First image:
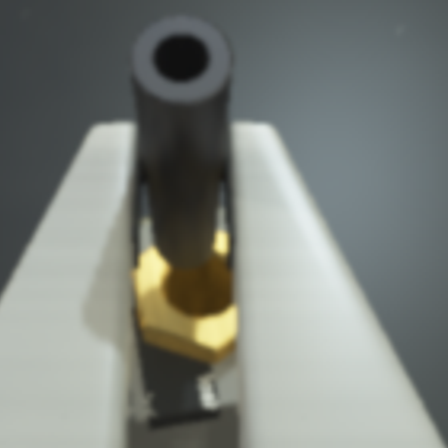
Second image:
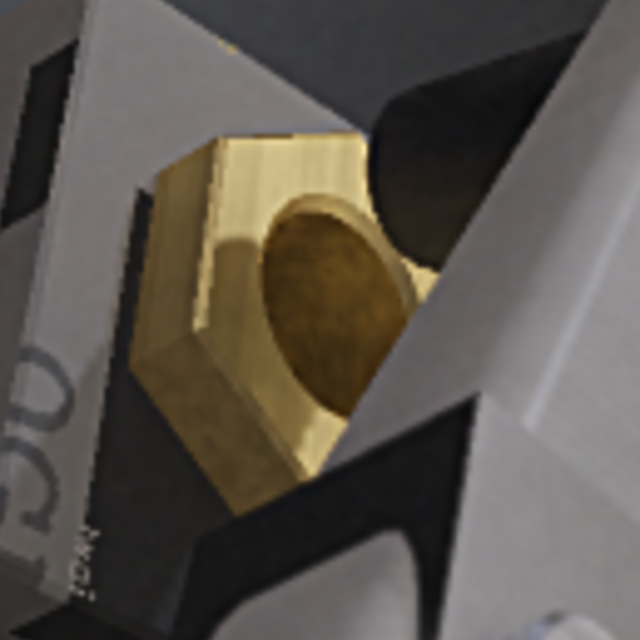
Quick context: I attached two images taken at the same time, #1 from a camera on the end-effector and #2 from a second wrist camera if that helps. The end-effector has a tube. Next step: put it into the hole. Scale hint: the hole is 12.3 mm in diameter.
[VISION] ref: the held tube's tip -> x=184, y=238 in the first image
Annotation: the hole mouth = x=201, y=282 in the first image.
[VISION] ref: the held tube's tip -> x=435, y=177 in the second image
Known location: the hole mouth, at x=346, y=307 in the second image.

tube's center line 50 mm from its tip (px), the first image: x=181, y=88
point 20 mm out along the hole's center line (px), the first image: x=203, y=210
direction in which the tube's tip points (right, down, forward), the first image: [0.01, 0.43, 0.90]
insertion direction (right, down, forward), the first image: [0.00, 0.66, 0.75]
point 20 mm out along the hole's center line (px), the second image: x=621, y=158
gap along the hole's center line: 0.85 cm
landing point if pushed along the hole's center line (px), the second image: x=323, y=240
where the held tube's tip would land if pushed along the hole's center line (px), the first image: x=184, y=266

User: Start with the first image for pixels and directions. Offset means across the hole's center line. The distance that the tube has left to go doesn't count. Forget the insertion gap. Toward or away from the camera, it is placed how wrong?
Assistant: Too far away from the camera

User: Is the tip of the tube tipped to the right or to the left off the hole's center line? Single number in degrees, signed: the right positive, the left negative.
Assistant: 0

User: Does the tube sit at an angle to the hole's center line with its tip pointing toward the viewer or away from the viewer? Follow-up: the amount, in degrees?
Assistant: away, 16°

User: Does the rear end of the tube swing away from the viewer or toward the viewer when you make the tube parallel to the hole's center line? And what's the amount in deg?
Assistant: away, 16°

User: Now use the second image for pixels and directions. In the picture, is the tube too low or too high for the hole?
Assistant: It's too high in the picture.

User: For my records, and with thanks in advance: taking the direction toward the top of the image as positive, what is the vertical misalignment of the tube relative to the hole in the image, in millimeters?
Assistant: +4.0 mm
